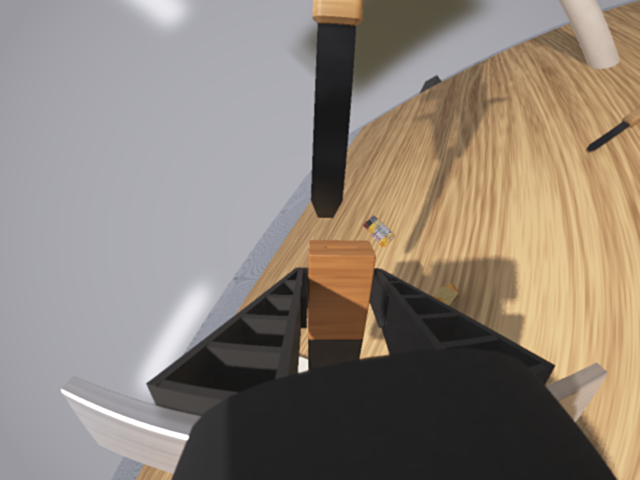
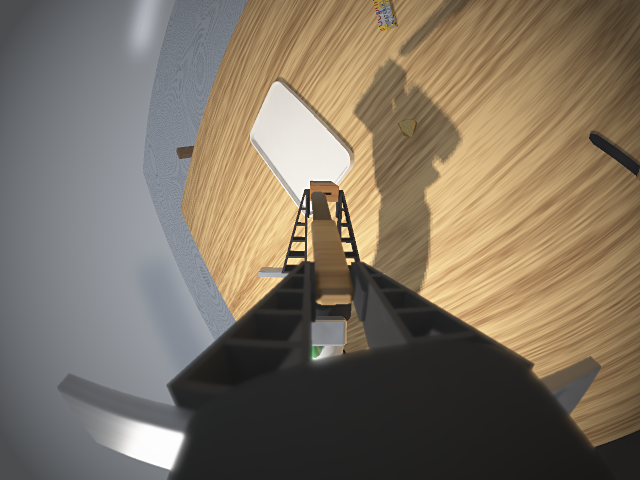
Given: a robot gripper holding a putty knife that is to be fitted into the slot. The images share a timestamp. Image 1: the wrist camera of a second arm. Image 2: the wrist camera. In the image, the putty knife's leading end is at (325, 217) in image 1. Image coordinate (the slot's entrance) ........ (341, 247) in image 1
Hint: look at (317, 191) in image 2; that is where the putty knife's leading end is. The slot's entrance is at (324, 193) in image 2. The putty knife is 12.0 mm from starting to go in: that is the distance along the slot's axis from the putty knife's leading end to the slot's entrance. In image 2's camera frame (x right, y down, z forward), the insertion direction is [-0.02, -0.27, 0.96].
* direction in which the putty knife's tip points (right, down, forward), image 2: [-0.04, -0.45, 0.89]
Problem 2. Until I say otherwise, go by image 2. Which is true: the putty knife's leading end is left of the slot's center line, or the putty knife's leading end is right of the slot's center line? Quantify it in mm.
6.9 mm left
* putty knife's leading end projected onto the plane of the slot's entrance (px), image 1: (324, 244)
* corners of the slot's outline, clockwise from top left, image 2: (317, 192), (331, 192), (331, 194), (317, 194)
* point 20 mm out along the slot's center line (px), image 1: (344, 201)
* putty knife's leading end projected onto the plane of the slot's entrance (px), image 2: (317, 190)
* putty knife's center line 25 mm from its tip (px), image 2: (319, 200)
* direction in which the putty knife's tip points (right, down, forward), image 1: [-0.04, 0.82, 0.57]
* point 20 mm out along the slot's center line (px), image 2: (325, 195)
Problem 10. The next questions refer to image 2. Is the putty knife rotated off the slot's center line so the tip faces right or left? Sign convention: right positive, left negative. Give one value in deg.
-1
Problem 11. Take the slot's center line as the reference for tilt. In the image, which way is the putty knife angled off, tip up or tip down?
Tip up
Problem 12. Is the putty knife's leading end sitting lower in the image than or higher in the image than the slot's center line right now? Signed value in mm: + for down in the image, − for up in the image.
-2.8
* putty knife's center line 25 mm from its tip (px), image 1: (329, 159)
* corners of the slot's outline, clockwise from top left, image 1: (324, 245), (357, 246), (357, 248), (325, 248)
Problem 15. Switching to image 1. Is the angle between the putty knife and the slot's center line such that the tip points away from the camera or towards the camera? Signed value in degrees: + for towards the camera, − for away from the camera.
-11
